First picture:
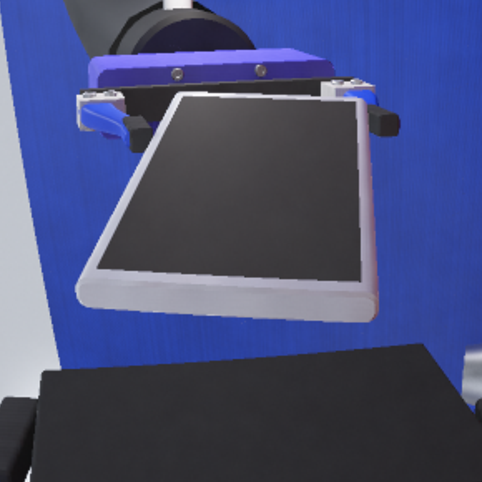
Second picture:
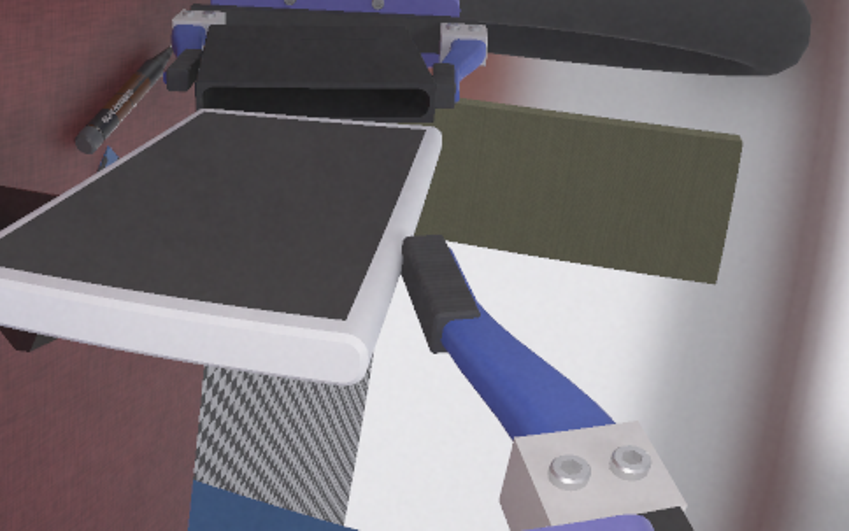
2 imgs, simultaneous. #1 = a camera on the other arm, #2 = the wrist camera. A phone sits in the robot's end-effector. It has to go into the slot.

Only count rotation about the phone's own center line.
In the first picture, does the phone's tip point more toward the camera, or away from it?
toward

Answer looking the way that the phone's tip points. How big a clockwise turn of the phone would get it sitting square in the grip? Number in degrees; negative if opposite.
-2
